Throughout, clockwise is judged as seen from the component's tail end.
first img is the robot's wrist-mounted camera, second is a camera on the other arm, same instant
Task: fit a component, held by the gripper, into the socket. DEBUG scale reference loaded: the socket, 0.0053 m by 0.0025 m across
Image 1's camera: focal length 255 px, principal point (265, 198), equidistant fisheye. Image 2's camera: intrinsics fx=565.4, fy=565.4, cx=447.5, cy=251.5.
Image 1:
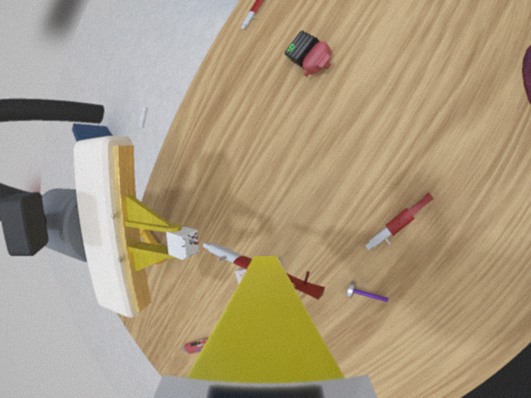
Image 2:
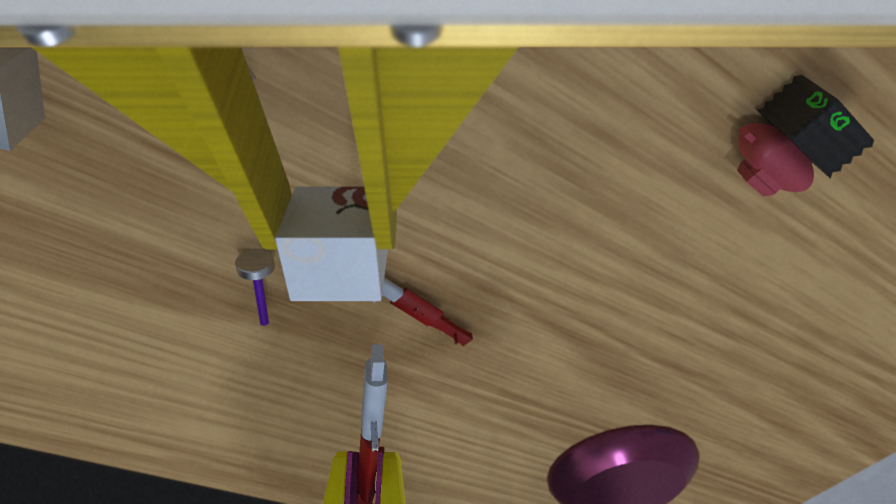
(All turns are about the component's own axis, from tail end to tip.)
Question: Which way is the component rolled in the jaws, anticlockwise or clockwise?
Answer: clockwise
